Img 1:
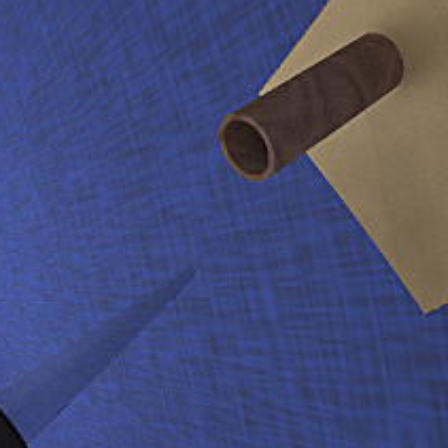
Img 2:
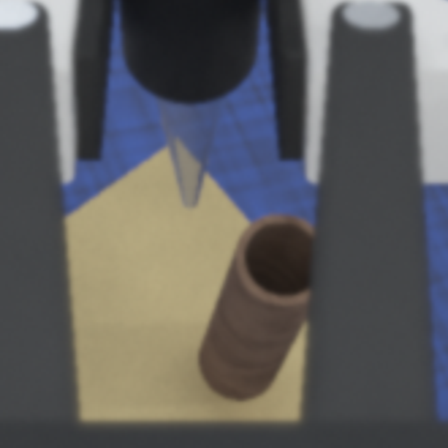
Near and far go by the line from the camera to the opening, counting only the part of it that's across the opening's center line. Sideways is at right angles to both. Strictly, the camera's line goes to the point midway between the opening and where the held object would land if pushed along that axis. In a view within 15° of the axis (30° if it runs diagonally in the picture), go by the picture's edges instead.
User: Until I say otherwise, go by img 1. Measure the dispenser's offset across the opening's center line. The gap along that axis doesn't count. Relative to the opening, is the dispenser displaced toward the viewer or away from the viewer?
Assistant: Away from the viewer

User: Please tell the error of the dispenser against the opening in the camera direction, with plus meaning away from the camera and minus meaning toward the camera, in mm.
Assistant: +9 mm

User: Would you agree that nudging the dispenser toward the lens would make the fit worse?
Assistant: No

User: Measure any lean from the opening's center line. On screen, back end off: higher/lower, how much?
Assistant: Lower, 5.8°

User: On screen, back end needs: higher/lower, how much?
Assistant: Higher, 5.8°

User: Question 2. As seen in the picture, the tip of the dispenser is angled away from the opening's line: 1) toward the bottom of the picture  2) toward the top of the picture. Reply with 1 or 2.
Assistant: 2

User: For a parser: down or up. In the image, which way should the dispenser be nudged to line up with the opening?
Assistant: up

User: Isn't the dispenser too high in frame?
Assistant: No

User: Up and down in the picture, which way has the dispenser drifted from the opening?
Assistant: Down
